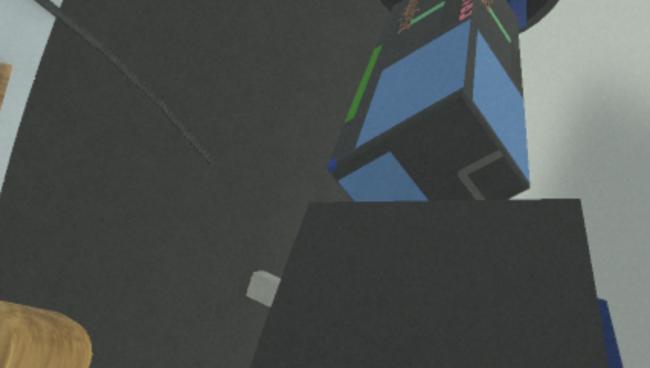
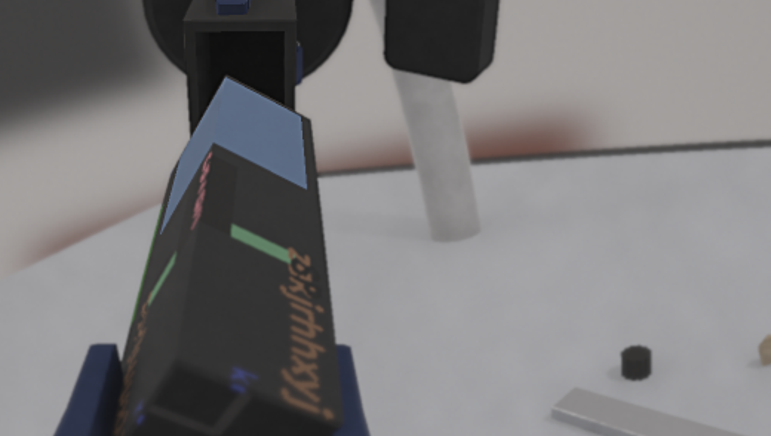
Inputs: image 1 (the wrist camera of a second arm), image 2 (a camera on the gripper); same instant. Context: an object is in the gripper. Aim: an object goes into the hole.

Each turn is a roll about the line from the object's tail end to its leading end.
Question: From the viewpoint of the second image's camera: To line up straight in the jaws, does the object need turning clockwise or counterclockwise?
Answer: counterclockwise
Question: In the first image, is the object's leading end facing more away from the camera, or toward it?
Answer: toward
